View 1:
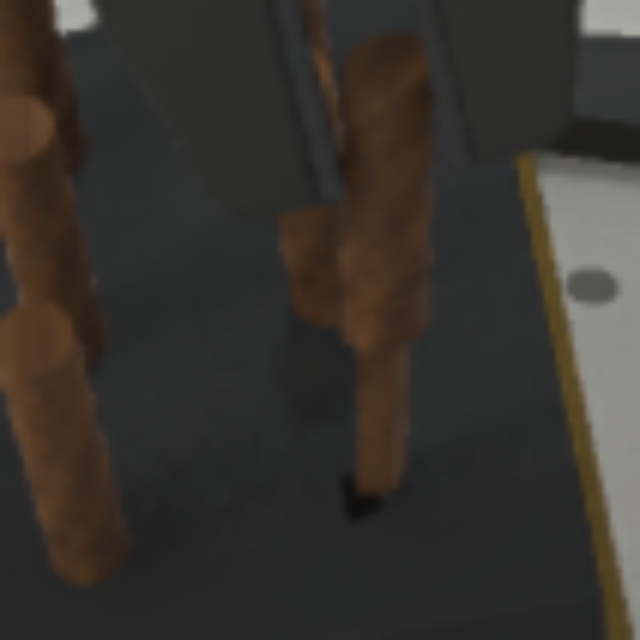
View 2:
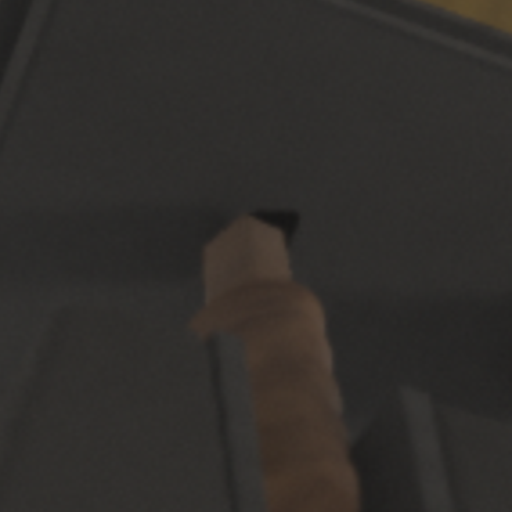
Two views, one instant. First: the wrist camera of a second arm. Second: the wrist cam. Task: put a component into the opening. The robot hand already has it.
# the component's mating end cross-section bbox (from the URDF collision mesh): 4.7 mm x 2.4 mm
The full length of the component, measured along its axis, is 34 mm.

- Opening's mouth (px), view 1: (361, 495)
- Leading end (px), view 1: (383, 476)
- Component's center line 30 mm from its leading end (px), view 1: (386, 118)
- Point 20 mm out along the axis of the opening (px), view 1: (323, 289)
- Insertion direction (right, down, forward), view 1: [0.16, 0.57, 0.81]
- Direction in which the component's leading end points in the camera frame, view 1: [0.02, 0.66, 0.75]
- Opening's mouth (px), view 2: (261, 247)
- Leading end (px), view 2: (237, 246)
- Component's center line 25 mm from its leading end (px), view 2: (260, 446)
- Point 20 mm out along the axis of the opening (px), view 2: (357, 381)
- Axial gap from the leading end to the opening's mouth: 1.5 mm
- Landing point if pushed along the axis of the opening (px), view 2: (231, 237)
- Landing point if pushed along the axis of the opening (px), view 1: (386, 491)
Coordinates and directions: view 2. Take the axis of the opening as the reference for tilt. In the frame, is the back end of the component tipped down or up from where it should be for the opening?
down
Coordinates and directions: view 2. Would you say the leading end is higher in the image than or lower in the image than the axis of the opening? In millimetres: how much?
Higher, 0.6 mm
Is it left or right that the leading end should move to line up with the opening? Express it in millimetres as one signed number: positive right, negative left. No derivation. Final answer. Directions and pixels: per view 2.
1.7
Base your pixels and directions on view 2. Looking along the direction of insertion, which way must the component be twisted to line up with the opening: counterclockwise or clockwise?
counterclockwise
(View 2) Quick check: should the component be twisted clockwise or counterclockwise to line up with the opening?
counterclockwise
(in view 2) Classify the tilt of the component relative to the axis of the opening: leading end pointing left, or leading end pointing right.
Right
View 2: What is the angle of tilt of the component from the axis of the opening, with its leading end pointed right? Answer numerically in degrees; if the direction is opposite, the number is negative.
10
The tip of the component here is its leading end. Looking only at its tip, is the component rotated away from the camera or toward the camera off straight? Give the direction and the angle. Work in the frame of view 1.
Toward the camera, 5°
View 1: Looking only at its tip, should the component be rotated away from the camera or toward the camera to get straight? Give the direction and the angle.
Away from the camera, 5°
